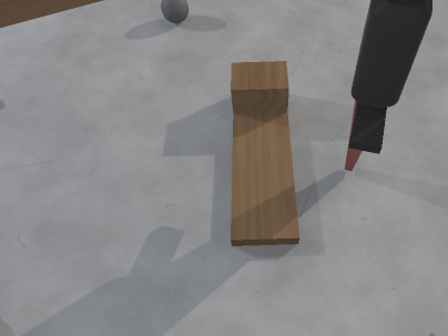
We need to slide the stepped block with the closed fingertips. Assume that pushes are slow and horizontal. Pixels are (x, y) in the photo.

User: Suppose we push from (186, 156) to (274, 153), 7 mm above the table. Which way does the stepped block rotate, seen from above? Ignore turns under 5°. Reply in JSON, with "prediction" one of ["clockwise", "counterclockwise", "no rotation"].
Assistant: {"prediction": "counterclockwise"}
